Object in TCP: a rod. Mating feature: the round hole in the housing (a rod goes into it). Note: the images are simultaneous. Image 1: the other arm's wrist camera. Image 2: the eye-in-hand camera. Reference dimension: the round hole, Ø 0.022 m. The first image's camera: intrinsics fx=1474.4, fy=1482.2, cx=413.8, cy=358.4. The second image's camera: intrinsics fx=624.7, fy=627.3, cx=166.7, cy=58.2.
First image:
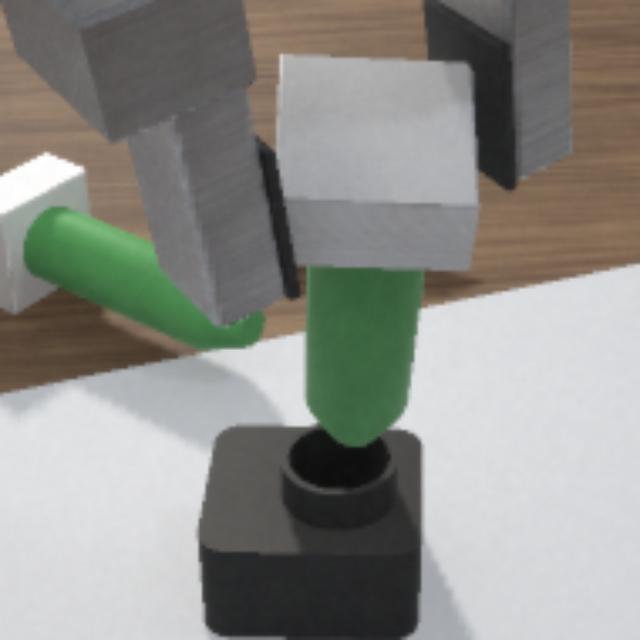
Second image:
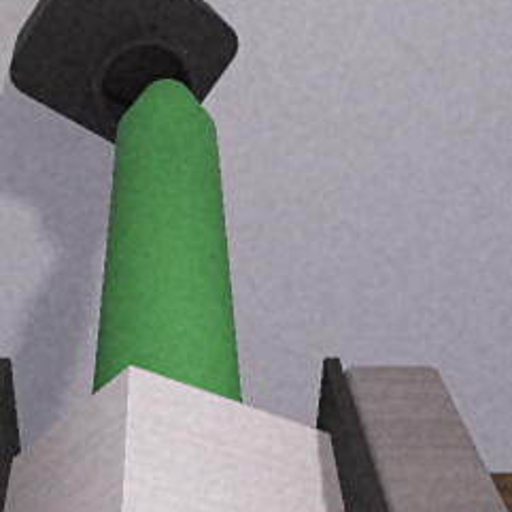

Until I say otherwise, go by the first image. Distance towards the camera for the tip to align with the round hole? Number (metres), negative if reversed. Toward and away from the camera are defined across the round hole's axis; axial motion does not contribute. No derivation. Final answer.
0.0021
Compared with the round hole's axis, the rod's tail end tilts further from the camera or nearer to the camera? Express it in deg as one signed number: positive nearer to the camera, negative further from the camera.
20.1
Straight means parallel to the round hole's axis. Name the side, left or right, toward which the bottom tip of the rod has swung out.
left
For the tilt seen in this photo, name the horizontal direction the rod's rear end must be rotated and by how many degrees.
Left, 2.2°
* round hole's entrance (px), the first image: (339, 456)
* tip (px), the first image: (354, 425)
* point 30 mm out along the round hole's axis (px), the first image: (338, 340)
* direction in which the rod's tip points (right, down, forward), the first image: [-0.07, 0.57, 0.82]
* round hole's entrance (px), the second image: (146, 88)
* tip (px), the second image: (166, 97)
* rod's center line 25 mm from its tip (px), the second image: (166, 177)
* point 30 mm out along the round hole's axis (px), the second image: (166, 142)
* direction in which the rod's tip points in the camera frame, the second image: [0.00, -0.59, 0.80]
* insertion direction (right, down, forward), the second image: [-0.16, -0.31, 0.94]
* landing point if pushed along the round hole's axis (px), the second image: (162, 86)
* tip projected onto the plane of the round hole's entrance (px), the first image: (354, 450)
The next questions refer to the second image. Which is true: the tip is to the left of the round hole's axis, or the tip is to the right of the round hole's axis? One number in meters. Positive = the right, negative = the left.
0.0036
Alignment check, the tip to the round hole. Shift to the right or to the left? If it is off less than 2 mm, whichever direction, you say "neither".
left
